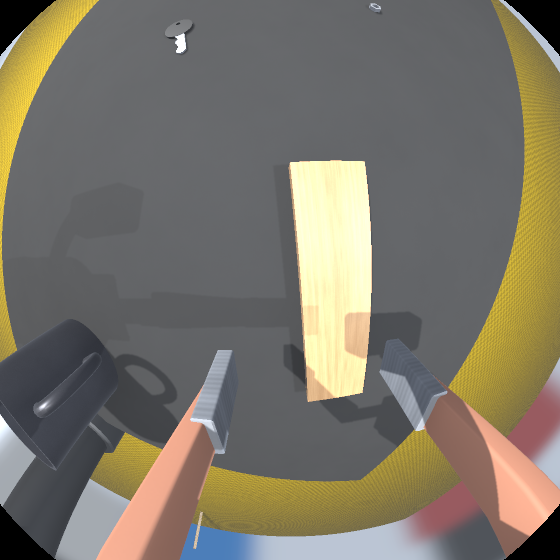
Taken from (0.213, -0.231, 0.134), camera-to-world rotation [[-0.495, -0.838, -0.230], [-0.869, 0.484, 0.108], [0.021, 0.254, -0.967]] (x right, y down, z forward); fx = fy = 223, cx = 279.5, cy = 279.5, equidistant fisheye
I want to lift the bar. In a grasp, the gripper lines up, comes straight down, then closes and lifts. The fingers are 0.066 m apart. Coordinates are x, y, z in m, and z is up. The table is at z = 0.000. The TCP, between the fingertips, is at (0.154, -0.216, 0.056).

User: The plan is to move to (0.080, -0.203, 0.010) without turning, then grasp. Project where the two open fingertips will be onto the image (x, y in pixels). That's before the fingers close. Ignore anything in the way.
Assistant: (288, 402) and (369, 393)

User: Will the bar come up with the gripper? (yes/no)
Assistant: yes

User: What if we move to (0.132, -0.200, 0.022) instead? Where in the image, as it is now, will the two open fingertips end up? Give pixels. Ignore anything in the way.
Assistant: (244, 369) and (348, 363)

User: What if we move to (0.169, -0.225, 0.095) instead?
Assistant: (212, 401) and (445, 375)

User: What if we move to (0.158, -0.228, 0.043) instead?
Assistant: (258, 334) and (391, 325)

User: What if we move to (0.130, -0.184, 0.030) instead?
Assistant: (222, 387) and (329, 384)
